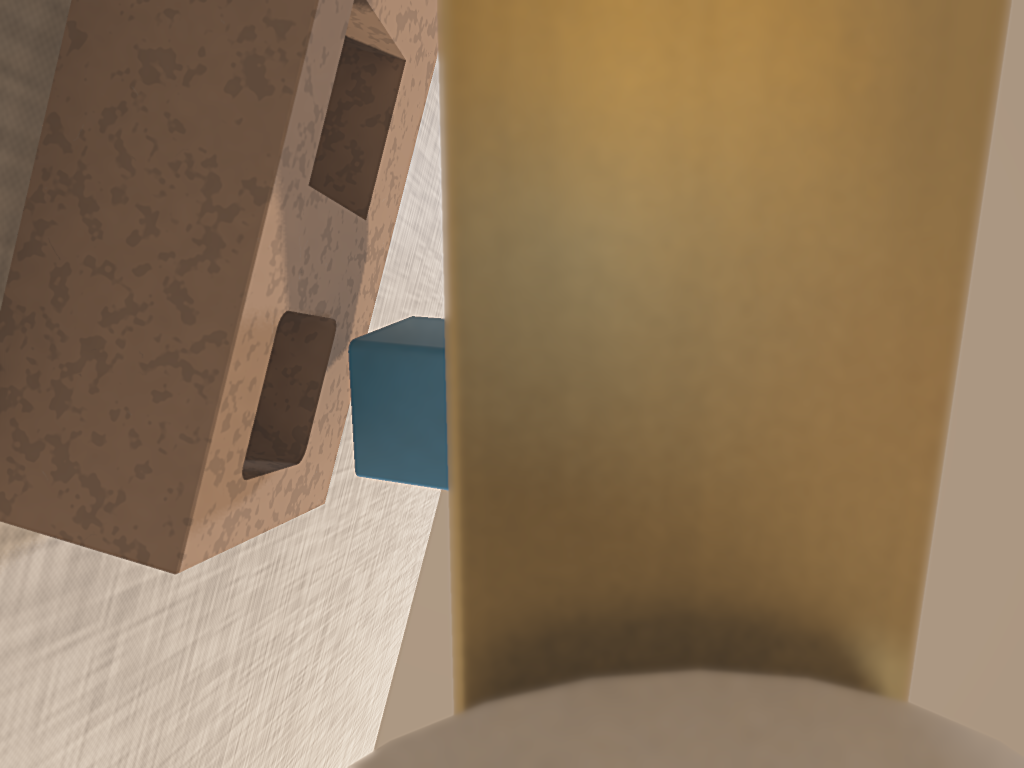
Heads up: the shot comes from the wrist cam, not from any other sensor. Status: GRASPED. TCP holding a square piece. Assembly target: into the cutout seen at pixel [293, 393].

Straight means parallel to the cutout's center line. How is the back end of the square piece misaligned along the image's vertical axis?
Tilted up
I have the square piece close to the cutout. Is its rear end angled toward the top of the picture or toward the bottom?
Top
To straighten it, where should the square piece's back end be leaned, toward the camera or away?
It should be leaned away from the camera.
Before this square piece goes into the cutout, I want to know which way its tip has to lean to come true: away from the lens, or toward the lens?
Toward the lens
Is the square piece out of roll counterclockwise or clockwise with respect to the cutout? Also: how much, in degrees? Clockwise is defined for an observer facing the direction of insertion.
16° counterclockwise
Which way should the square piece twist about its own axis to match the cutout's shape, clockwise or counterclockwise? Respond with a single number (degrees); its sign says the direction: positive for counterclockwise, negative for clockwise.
-16
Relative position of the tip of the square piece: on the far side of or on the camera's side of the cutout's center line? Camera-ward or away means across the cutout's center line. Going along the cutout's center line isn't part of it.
Far side
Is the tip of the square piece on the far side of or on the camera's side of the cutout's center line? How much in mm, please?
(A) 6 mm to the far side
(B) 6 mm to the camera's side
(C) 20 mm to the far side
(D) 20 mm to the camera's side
C
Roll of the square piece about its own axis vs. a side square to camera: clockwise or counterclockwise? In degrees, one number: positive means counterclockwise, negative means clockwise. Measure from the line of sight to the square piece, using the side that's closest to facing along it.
18
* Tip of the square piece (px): (387, 393)
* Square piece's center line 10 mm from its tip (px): (429, 397)
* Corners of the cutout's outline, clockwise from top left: (281, 309), (338, 319), (303, 462), (238, 482)
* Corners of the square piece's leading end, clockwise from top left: (347, 341), (416, 314), (420, 436), (355, 479)
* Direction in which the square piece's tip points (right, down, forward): [-0.93, -0.10, 0.34]
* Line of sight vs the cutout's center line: 70°
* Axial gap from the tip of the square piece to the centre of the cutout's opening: 12 mm
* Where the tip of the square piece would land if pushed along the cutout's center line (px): (332, 378)
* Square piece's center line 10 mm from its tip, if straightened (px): (432, 405)
